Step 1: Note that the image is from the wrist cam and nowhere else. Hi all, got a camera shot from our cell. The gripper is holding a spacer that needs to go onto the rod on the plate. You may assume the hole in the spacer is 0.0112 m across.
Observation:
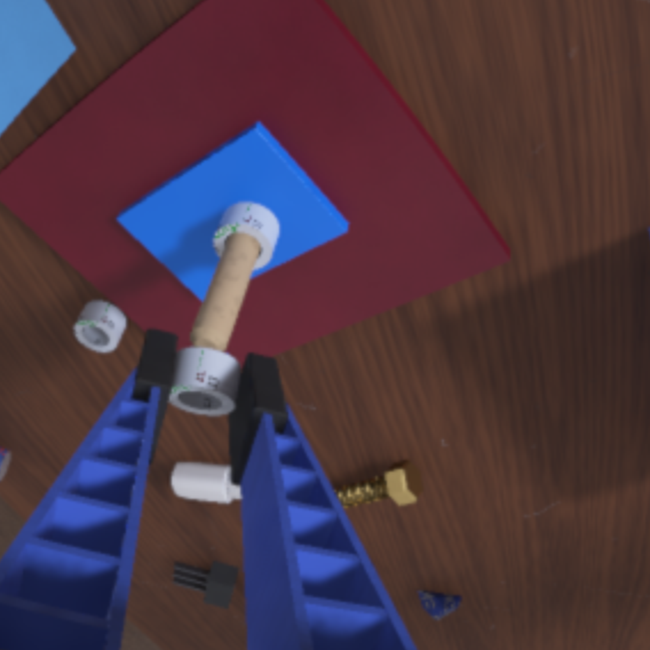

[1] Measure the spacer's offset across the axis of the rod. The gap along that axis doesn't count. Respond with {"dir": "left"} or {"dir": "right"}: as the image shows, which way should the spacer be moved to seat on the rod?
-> {"dir": "left"}
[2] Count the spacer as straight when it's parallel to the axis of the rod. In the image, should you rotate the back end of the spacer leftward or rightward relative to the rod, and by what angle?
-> Leftward, 8°
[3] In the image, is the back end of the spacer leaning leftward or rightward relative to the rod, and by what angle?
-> Rightward, 8°
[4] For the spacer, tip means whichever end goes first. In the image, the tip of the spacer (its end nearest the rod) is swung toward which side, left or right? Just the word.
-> left
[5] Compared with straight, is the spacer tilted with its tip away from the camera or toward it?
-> It's tilted with its tip toward the camera.
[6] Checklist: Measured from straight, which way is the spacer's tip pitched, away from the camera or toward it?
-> The tip is pitched 12° toward the camera.
